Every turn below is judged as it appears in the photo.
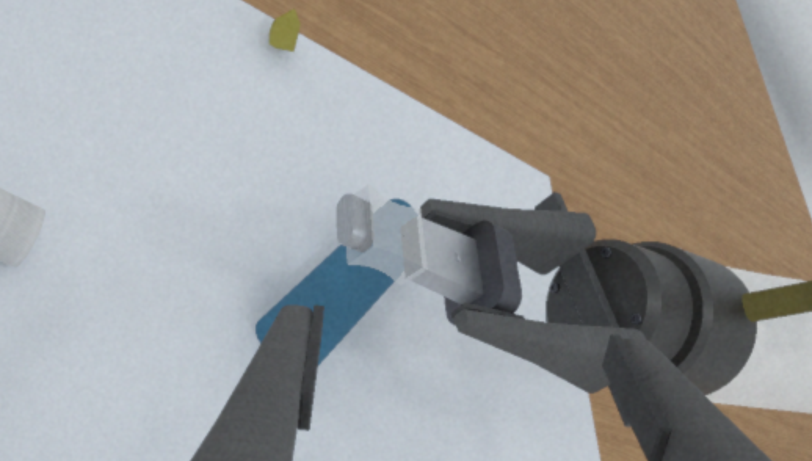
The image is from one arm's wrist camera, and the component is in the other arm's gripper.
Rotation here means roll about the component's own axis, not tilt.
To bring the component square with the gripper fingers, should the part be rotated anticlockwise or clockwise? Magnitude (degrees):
anticlockwise, 6.4 deg

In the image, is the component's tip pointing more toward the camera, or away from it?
toward
